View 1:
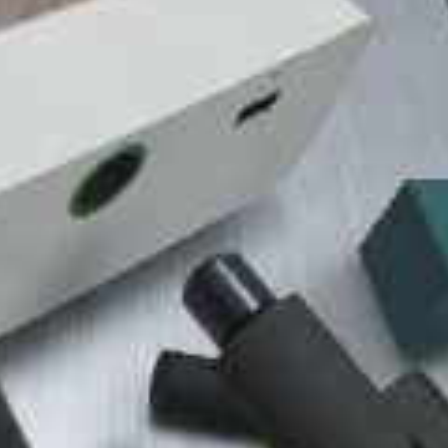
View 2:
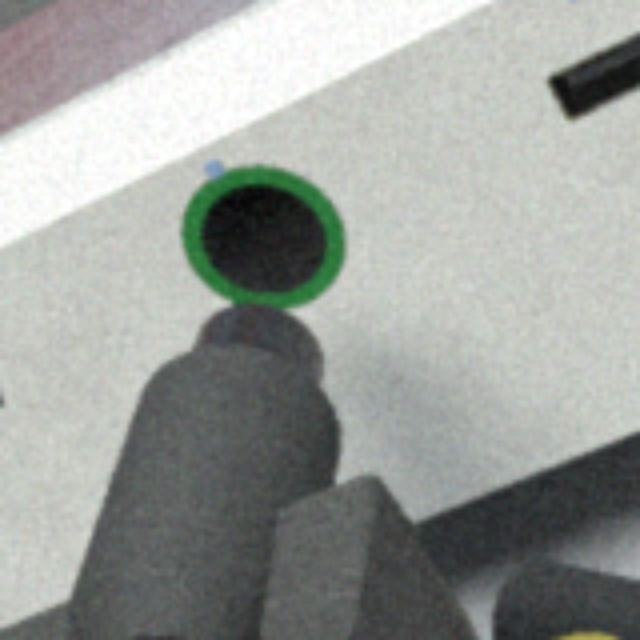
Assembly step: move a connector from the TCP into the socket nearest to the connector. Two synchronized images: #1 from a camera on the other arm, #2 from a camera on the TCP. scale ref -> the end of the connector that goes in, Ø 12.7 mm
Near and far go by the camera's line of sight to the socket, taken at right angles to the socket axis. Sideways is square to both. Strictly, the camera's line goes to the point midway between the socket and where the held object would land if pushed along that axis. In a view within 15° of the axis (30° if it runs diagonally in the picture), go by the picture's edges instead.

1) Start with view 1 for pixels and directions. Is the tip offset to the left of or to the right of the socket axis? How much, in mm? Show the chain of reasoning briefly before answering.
Tip at (204, 271), socket at (108, 181)
Gap along the axis ≈ 23.2 mm
Pushed straight in, it lands at (119, 175)
Its miss has a component of 12.6 px to the right
Scale that way ≈ 5.72 px/mm
Offset = 12.6 / 5.72 = 2.2 mm
=> 2.2 mm right
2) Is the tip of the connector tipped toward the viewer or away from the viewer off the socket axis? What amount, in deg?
2° away
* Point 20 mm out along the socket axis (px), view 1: (180, 264)
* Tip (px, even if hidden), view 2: (261, 348)
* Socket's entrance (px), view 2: (264, 240)
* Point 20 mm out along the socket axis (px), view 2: (242, 343)
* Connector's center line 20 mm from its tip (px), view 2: (228, 472)
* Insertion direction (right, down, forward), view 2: [0.01, -0.66, 0.75]
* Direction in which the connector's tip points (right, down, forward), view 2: [0.05, -0.66, 0.75]
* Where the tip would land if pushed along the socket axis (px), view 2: (285, 228)
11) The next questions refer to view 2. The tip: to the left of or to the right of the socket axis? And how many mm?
1.9 mm right
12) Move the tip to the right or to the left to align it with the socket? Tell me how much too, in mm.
1.9 mm left
